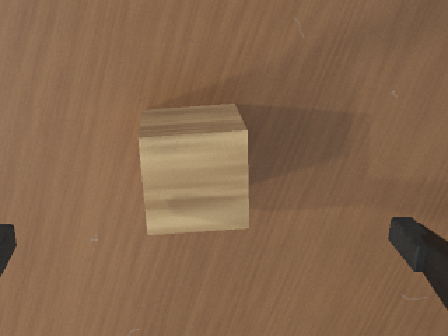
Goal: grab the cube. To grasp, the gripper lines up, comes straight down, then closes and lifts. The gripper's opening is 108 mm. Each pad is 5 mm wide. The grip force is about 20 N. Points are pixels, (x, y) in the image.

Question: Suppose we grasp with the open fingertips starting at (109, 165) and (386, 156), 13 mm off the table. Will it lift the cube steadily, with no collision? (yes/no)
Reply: yes
